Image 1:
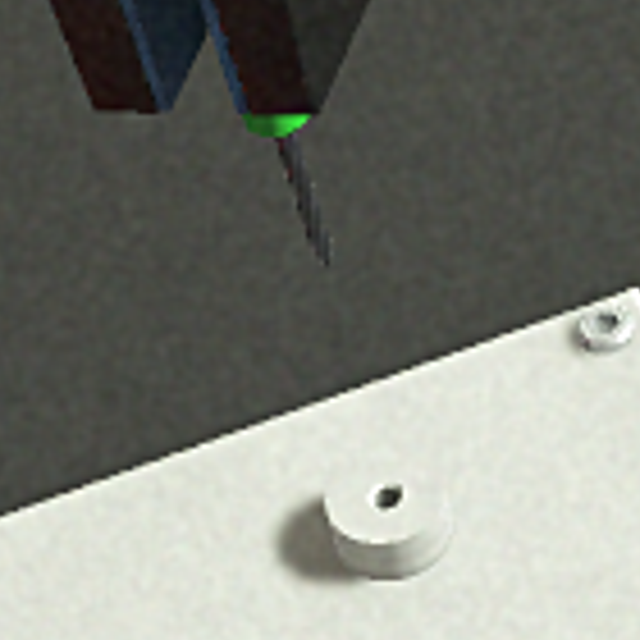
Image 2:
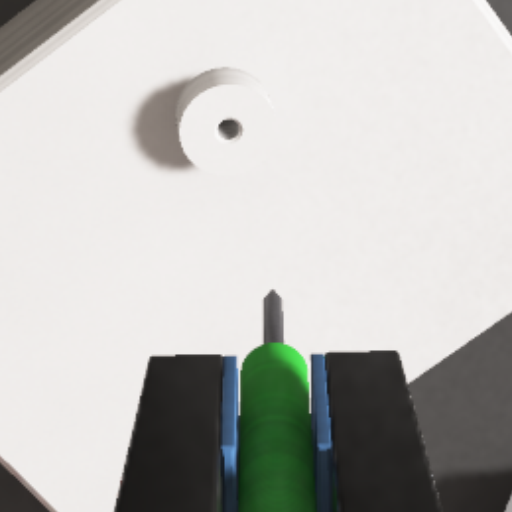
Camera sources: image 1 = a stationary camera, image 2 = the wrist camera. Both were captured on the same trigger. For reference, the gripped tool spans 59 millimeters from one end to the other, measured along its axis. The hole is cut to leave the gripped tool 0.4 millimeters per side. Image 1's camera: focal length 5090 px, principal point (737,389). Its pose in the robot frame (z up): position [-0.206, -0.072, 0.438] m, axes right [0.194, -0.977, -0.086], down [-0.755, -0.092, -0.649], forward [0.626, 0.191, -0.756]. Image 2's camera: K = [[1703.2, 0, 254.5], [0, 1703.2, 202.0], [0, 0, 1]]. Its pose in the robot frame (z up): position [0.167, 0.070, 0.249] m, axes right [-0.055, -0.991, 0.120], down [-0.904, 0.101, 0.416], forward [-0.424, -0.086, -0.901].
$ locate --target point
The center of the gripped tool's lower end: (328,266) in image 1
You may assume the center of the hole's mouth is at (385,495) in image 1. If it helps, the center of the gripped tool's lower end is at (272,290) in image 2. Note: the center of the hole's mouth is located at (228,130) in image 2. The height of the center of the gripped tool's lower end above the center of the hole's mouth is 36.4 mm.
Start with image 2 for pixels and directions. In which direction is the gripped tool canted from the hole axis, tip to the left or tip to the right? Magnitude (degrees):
right, 6°

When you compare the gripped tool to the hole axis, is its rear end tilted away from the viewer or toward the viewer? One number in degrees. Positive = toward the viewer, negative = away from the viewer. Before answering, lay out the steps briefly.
If it were straight, the gripped tool would be seen about 29° from end-on
It's seen about 24° from end-on
Its rear end leans 29 - 24 = 5° toward the viewer, so its tip points away from the viewer
So: 5

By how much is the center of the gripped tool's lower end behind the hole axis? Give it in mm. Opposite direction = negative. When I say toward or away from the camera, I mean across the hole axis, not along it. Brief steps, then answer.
Image 2: tip at (272,290), hole at (228,130)
Image 1: tip at (328,266), hole at (385,495)
Let g be the gap along the axis, d the offset away from image 2's camera, and s the offset to the right in image 2
s ≈ -0.1 mm
In image 2 it looks 16.7 mm out along the axis: 0.39 g + 0.92 d = 16.7
In image 1 it looks 21.6 mm out along the axis: 0.65 g - 0.74 d - 0.16 s = 21.6
Solving: g = 36.3 mm, d = 2.7 mm
So: 2.7
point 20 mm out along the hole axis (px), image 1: (356,361)
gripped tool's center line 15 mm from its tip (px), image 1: (287,144)
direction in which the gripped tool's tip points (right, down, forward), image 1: [0.18, 0.71, 0.68]
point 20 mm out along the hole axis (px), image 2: (248,199)
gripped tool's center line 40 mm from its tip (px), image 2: (276,494)
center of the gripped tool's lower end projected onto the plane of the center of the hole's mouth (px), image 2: (233,150)
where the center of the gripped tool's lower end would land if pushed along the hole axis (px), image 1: (383,517)
